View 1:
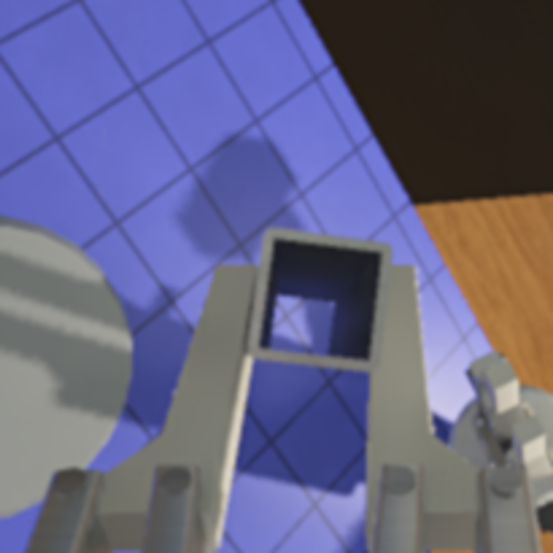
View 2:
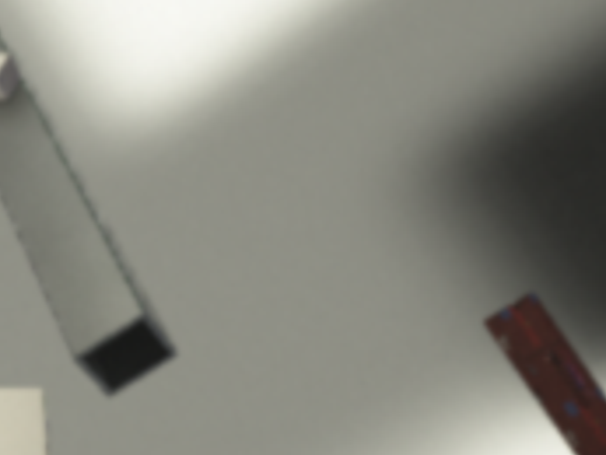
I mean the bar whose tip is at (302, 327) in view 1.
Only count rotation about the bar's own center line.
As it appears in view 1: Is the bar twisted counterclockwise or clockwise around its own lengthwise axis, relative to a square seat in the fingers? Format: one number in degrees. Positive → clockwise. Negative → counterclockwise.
7

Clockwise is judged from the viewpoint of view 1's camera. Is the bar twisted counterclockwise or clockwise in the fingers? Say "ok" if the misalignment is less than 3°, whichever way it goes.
Clockwise

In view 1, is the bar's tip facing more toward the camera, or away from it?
Away
